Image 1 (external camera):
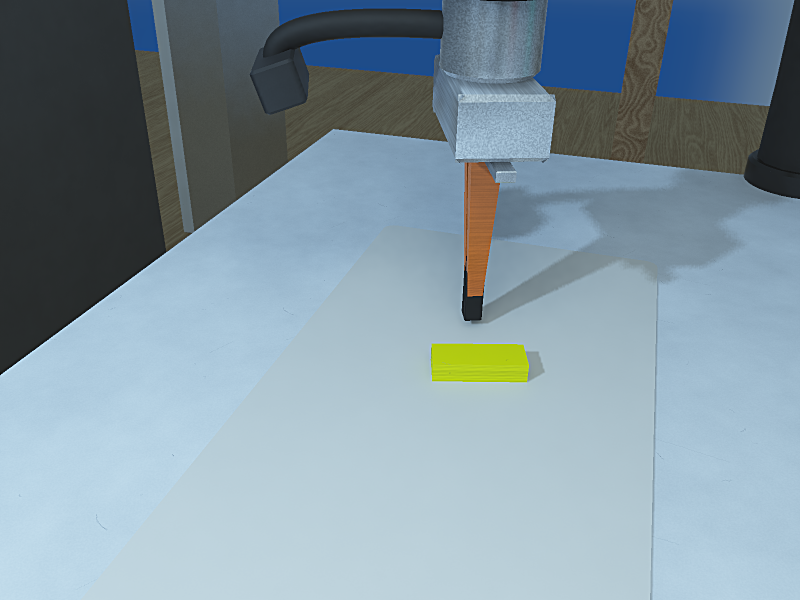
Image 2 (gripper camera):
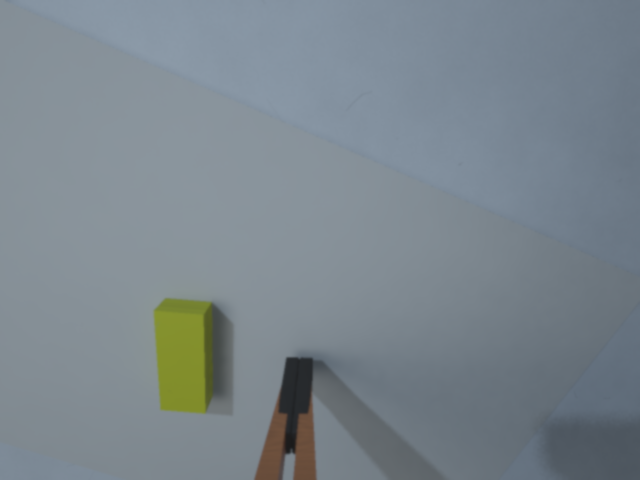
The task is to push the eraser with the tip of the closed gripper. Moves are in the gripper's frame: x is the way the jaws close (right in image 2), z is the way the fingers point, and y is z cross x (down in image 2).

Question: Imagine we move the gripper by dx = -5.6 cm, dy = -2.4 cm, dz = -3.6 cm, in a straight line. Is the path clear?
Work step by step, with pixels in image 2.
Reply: Path of the gripper's tip: (299, 366) to (134, 373)
Height above the table: 0.5 cm to 4.1 cm
Nothing is in the way.
Answer: Yes.
